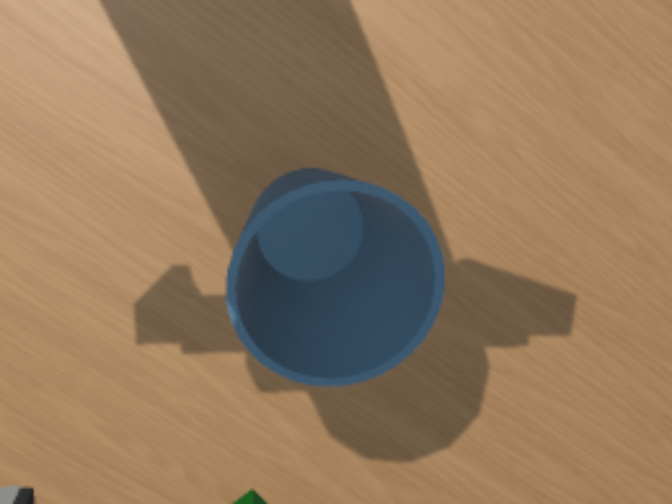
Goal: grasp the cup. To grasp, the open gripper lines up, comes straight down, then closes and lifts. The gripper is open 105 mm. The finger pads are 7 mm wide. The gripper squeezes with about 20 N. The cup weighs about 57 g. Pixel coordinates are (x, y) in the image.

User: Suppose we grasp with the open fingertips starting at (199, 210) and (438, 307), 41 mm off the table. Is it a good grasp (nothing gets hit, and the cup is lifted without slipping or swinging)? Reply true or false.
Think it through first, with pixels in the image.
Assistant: Way in: clear.
The fingers overlap it by 38 mm from their tips.
Width at the pads: 71 mm
Once gripped, the pads press on it head-on.
Weight: about 57 g
Center of mass: (319, 252), 1 mm horizontally from the middle of where it's gripped
The pads can hold that.
Answer: true
